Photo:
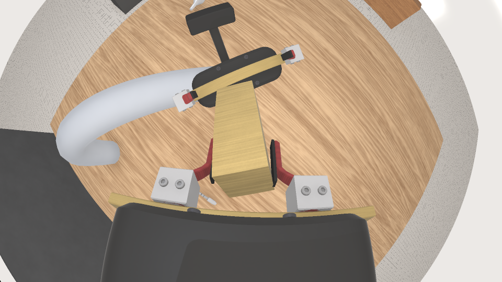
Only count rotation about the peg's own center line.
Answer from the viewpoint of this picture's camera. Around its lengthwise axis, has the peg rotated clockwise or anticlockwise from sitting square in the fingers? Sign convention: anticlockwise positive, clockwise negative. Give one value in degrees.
16
